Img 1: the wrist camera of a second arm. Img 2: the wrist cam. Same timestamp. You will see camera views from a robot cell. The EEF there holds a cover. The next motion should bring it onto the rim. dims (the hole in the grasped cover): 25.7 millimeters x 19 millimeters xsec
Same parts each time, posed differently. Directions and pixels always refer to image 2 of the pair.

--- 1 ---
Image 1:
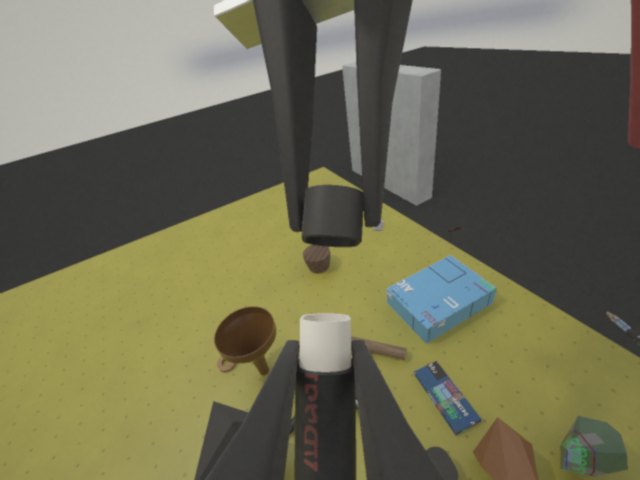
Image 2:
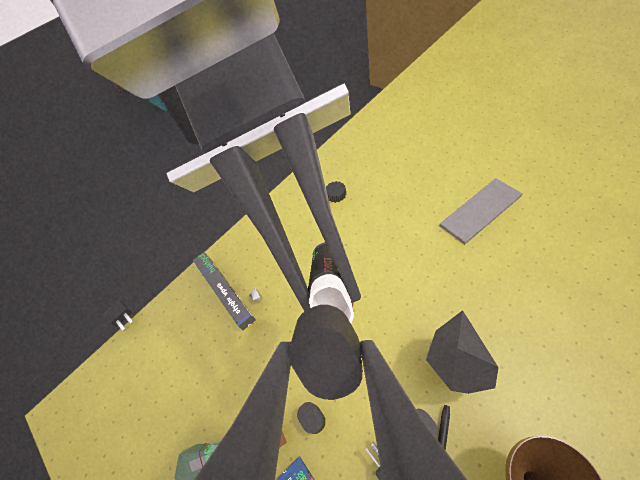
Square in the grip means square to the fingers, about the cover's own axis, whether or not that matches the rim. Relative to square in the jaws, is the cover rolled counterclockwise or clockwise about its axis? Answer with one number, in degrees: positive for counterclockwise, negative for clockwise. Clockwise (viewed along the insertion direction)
27
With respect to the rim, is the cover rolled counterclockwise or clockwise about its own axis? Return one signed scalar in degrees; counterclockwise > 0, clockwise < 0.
2
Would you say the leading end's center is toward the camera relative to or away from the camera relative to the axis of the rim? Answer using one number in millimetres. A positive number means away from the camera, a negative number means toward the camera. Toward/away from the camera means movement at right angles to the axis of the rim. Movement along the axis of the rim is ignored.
0
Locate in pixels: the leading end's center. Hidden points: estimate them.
(327, 337)
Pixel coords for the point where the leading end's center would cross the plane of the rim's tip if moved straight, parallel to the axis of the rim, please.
(327, 308)

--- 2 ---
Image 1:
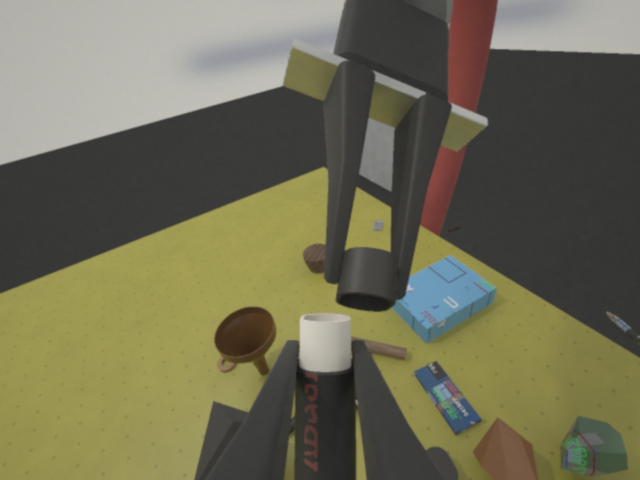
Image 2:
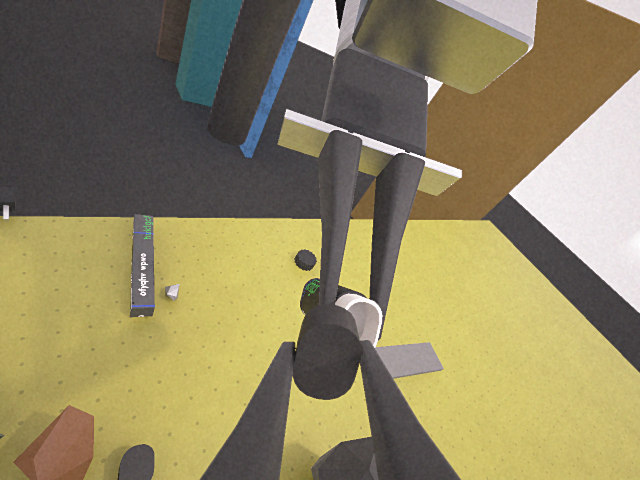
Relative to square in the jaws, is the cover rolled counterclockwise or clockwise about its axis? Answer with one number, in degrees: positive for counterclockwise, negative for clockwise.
-15
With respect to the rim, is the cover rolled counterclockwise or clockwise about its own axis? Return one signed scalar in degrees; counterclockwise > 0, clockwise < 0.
2
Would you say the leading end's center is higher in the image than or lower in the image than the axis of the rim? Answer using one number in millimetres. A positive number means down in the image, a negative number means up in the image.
2
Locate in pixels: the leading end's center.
(326, 337)
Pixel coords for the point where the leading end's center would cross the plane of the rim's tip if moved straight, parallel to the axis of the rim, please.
(323, 334)
